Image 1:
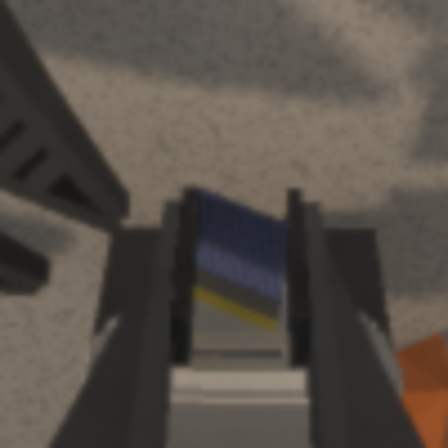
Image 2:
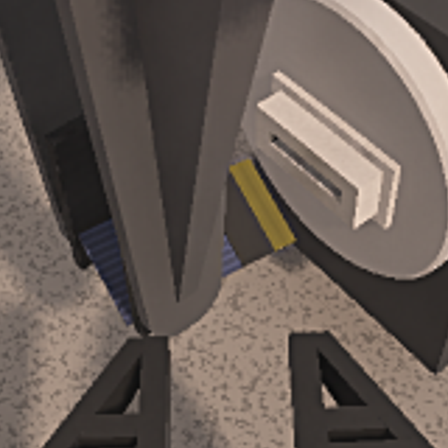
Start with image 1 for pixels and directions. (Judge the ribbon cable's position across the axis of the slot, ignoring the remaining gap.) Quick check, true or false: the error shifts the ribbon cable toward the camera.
False

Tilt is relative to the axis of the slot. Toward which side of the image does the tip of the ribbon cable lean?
Left

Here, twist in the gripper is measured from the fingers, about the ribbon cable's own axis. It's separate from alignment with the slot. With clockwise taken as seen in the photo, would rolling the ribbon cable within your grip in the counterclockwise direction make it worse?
No

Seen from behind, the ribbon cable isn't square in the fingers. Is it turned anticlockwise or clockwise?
clockwise

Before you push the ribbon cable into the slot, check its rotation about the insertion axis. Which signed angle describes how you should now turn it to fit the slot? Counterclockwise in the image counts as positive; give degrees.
+27.6°

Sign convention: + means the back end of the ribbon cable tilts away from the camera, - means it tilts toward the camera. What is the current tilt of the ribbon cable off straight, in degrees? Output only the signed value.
-9.2
